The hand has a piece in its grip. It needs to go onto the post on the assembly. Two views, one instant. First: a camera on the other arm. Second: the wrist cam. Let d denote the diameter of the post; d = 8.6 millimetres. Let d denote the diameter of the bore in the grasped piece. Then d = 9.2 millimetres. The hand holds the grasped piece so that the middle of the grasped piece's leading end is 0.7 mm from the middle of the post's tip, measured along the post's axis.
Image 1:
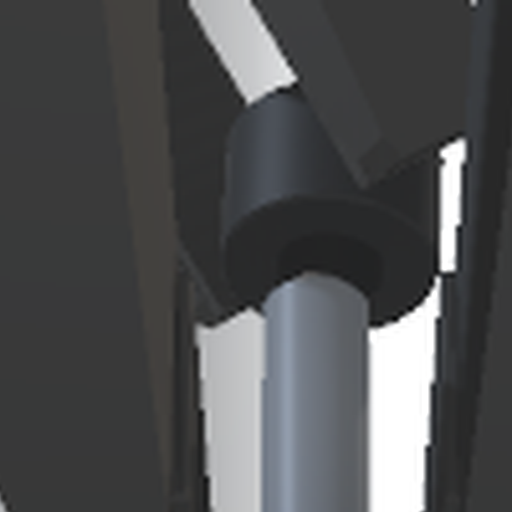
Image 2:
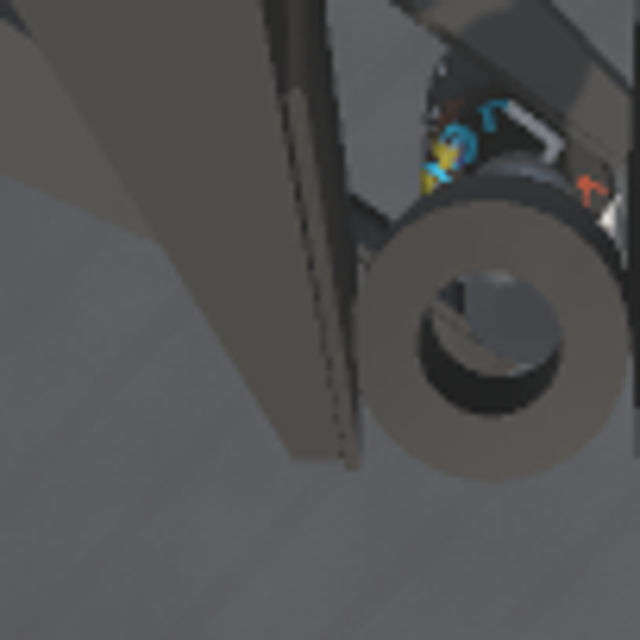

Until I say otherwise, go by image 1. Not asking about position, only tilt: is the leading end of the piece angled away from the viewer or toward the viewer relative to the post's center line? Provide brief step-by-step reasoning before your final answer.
Leading end at (329, 270)
10 mm back along its center line: (335, 159)
If it were straight, that would be at (329, 164)
The difference has a component of 4.8 px toward the viewer
At about 9.04 px/mm, that's 4.8 / 9.04 = 0.5 mm
Its rear end leans asin(0.5 / 10) = 3° that way, so its leading end points away from the viewer
Answer: Away

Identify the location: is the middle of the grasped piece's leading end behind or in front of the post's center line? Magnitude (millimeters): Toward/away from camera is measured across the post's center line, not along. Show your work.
Image 1: leading end at (329, 270), post at (316, 292)
Image 2: leading end at (499, 308), post at (528, 306)
Let g be the gap along the axis, d the offset away from image 1's camera, and s the offset to the right in image 1
s ≈ 1.1 mm
In image 1 it looks 1.6 mm out along the axis: 0.79 g - 0.61 d = 1.6
In image 2 it looks -0.1 mm out along the axis: 0.22 g + 0.65 d + 0.73 s = -0.1
Solving: g = 0.8 mm, d = -1.6 mm
Answer: In front, 1.6 mm

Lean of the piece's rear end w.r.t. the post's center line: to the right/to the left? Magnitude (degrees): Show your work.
Leading end at (329, 270)
10 mm back along its center line: (335, 159)
If it were straight, that would be at (329, 164)
The difference has a component of 5.6 px to the right
At about 12.31 px/mm, that's 5.6 / 12.31 = 0.5 mm
Its rear end leans asin(0.5 / 10) = 3° that way, so its leading end points to the left
Answer: Right, 3°
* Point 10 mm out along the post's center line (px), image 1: (316, 186)
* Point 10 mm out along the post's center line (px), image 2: (531, 341)
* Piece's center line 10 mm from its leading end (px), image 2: (489, 344)
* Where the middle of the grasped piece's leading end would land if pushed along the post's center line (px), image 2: (499, 305)
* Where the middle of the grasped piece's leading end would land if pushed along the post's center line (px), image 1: (329, 278)

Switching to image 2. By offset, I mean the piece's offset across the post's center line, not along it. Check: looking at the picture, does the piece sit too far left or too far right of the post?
Too far left

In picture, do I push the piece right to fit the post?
Yes
